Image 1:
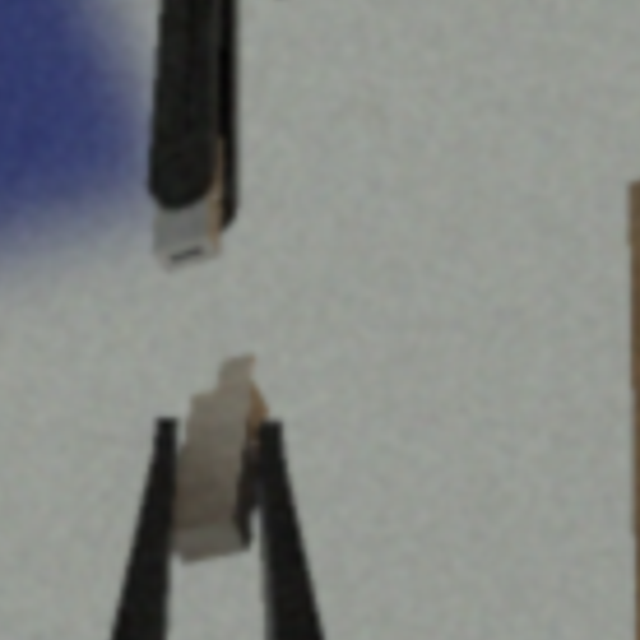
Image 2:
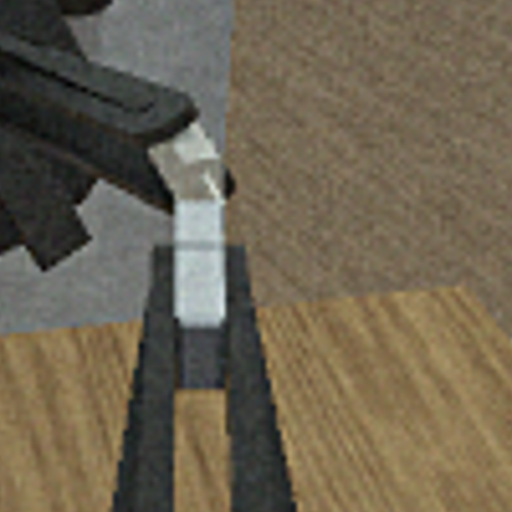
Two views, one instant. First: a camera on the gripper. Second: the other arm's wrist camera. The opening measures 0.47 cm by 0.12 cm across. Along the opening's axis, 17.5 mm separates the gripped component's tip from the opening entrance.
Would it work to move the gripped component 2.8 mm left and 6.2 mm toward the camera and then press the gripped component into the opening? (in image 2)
Not yet. Swing the gripped component's rear end 14° right, pivoting on its tip. Twist it 2° counterclockwise, as seen from its rear end. Then make that move, and push it straight in.

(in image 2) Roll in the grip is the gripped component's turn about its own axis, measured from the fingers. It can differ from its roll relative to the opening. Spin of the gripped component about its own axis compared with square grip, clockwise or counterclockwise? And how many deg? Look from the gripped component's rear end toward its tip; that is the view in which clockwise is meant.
Hard to tell from this view: probably between 5° clockwise and 29° counterclockwise. A closer look or another angle would help.
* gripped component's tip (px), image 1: x=237, y=359
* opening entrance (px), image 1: x=186, y=254
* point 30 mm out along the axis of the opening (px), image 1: x=178, y=442
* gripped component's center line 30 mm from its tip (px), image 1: x=207, y=539
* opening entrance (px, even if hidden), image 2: x=198, y=236
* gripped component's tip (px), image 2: x=222, y=216
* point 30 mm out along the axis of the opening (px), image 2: x=196, y=130
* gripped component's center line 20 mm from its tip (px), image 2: x=181, y=153
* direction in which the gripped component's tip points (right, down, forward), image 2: [0.25, 0.27, -0.93]
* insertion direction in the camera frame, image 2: [0.00, 0.28, -0.96]
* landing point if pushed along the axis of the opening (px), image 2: x=226, y=288
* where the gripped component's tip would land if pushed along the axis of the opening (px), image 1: x=237, y=256

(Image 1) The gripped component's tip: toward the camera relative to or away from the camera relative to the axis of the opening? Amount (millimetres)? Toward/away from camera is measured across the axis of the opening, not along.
0.0 mm

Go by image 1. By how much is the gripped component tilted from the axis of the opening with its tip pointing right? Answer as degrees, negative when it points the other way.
6
